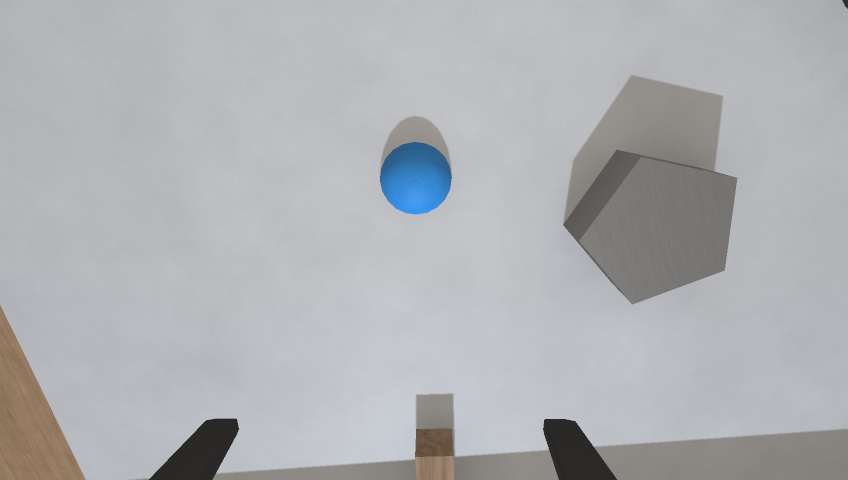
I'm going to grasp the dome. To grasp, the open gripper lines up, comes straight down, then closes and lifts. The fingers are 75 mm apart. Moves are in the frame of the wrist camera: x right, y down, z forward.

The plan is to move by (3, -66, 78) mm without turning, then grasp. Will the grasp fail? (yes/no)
yes
